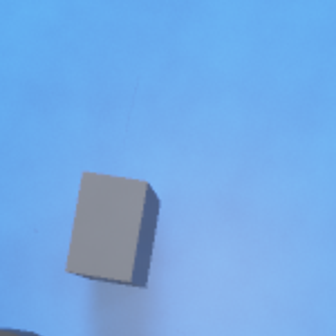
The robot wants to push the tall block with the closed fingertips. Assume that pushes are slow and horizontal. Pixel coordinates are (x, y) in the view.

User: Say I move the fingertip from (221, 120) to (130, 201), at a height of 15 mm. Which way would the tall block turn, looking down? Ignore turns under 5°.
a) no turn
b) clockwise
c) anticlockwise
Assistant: c
